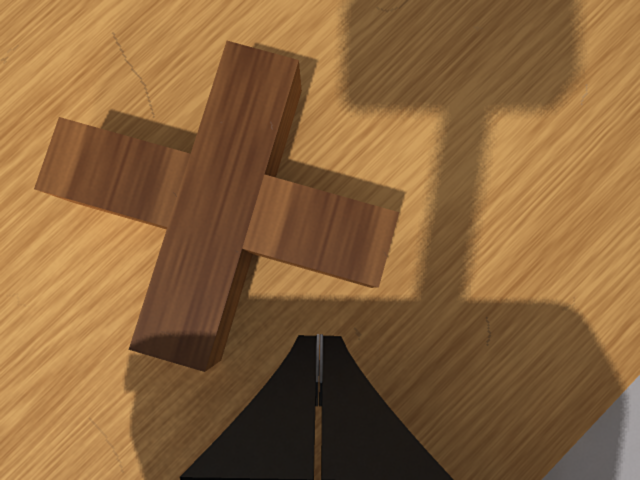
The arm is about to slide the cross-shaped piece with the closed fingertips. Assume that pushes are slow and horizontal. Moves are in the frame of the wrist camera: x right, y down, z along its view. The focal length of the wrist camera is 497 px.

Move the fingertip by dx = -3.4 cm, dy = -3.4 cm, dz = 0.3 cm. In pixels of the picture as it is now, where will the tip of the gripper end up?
(195, 220)

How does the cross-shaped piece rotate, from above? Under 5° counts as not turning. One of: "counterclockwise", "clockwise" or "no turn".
clockwise
